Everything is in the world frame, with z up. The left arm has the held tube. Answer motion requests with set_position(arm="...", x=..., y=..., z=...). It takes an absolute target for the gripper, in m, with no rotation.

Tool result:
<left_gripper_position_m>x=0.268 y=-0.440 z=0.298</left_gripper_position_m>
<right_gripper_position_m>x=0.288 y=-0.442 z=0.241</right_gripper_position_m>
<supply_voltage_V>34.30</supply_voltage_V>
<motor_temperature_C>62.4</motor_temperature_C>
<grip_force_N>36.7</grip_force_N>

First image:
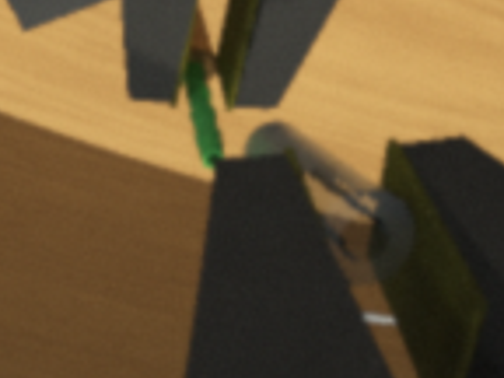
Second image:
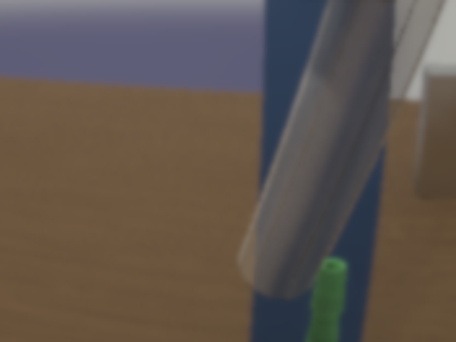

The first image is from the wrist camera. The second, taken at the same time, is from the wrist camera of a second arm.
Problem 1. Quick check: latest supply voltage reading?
34.30 V
